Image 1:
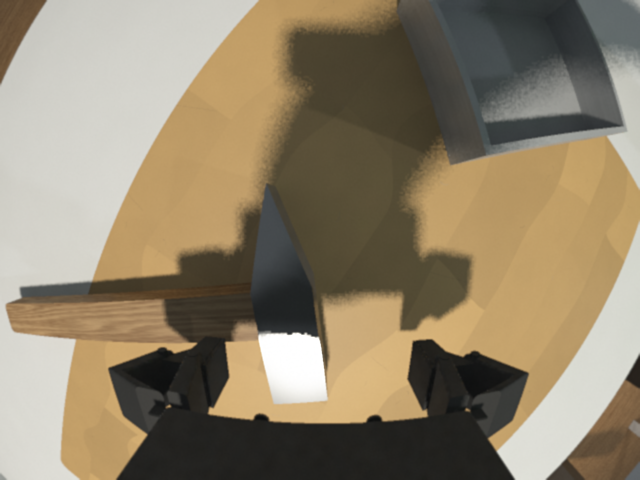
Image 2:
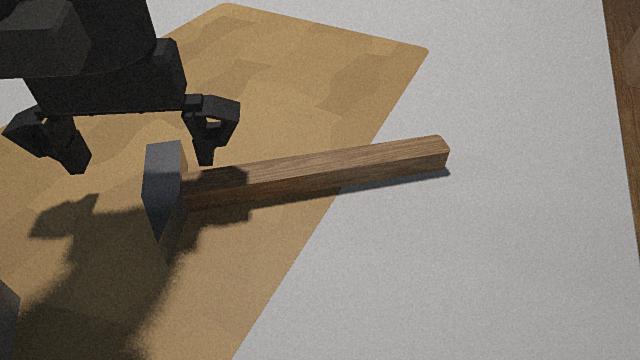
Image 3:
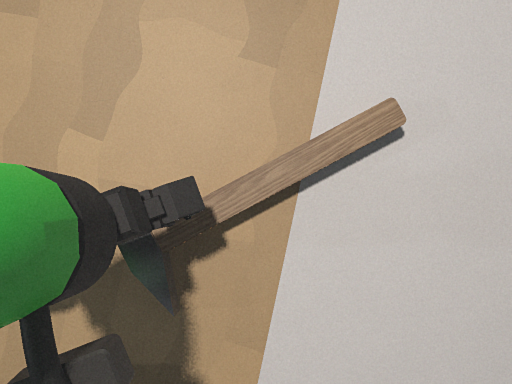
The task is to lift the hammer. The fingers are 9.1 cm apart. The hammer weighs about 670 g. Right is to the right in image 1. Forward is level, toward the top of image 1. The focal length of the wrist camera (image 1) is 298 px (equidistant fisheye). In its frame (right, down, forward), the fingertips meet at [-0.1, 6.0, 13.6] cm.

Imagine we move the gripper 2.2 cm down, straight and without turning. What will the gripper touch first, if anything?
The hammer

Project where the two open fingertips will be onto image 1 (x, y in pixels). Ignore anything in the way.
[238, 339] and [399, 341]

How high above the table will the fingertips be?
1.1 cm
